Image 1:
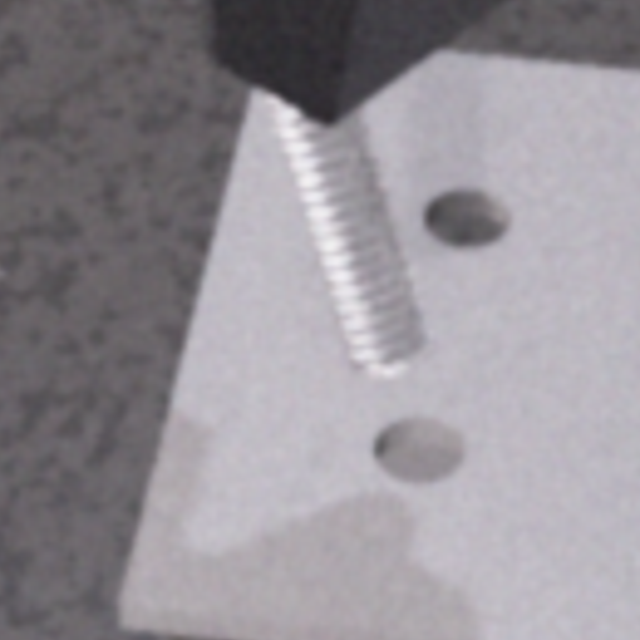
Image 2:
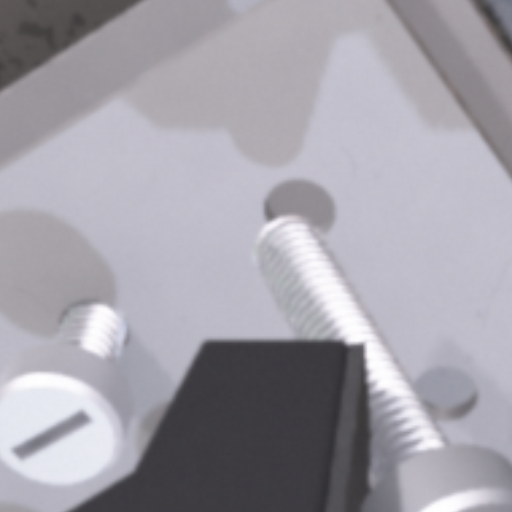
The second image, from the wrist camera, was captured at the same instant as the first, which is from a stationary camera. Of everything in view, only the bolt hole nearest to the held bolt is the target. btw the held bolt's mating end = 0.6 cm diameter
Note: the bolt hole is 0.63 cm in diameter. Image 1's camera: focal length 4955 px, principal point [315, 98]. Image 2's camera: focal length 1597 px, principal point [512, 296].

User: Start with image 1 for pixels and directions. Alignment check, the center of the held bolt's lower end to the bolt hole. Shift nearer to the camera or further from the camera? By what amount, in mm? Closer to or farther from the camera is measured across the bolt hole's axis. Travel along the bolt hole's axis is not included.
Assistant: Further, 2 mm
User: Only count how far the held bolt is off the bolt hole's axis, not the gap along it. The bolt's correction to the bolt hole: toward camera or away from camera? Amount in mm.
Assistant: Away from camera, 2 mm.
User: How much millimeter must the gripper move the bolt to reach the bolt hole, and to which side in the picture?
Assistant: 2 mm to the right
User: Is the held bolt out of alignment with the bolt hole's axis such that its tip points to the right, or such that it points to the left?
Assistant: Right
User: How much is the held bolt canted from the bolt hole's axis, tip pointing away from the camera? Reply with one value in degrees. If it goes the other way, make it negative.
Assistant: -15
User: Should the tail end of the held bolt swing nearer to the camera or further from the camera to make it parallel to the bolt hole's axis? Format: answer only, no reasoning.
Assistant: Nearer
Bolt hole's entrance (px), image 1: [419, 450]
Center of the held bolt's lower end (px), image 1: [393, 356]
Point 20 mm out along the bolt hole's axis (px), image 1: [422, 233]
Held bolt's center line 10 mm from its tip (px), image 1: [352, 226]
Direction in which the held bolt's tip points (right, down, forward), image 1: [0.27, 0.87, 0.42]
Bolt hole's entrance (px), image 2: [299, 211]
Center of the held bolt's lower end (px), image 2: [287, 246]
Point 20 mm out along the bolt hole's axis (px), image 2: [271, 336]
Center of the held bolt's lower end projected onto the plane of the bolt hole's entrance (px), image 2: [300, 185]
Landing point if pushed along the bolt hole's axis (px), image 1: [392, 468]
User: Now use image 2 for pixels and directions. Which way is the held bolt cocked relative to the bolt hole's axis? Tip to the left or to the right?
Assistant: Left
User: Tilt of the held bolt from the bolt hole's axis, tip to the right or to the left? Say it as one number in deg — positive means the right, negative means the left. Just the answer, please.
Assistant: -21
